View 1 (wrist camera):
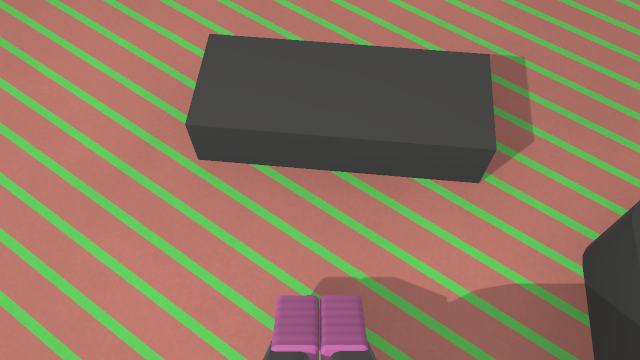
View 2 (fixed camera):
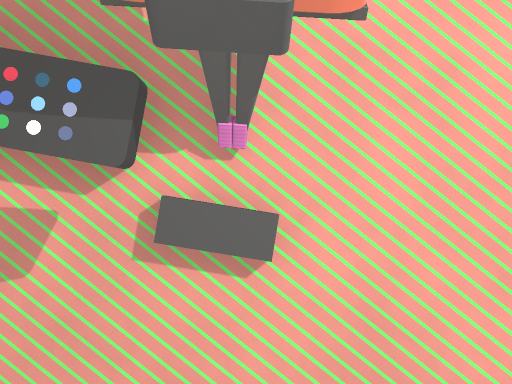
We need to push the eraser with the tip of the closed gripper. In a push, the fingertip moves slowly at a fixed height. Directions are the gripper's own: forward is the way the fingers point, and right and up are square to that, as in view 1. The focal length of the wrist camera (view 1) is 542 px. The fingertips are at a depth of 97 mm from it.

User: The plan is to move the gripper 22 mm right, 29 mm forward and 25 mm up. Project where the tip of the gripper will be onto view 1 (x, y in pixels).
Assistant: [423, 139]

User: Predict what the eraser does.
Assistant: It slides, and turns counterclockwise by about 20° (seen from above).
